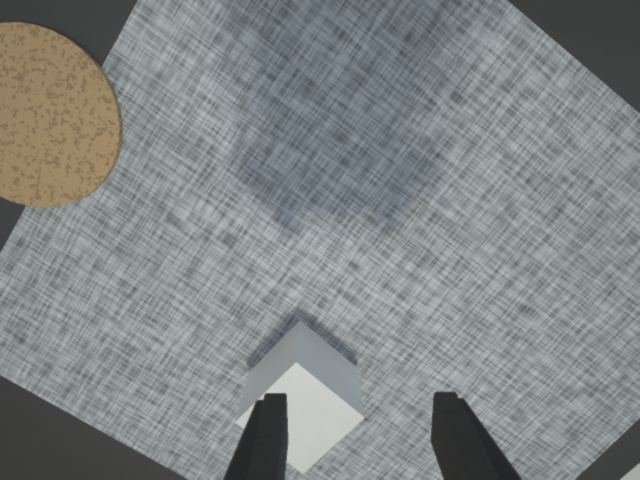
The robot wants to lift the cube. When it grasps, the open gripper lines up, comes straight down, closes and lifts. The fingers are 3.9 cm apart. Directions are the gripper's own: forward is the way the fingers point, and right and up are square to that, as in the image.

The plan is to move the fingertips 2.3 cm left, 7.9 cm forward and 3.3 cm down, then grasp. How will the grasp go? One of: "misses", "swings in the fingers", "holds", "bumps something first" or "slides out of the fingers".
slides out of the fingers

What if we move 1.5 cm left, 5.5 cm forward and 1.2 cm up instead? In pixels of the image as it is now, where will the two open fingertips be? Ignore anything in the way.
[258, 298] and [359, 297]

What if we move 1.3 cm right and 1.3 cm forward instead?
[334, 387] and [464, 386]

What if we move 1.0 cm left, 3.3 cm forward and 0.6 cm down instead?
[266, 371] and [378, 370]

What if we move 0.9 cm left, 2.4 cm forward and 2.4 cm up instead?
[263, 302] and [388, 301]

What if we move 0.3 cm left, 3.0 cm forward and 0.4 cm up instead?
[285, 348] and [402, 347]
